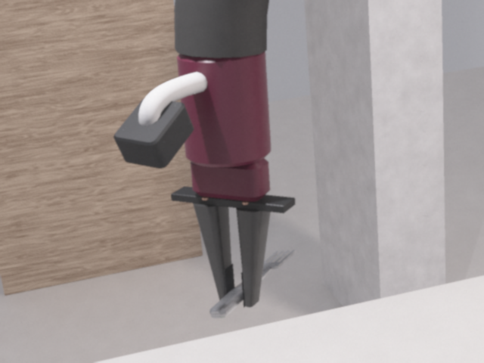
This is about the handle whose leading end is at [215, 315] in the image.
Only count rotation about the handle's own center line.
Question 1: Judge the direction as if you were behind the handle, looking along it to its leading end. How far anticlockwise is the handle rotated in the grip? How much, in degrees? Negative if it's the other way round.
-11

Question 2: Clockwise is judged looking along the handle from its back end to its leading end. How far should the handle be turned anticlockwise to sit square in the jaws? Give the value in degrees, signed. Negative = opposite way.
11
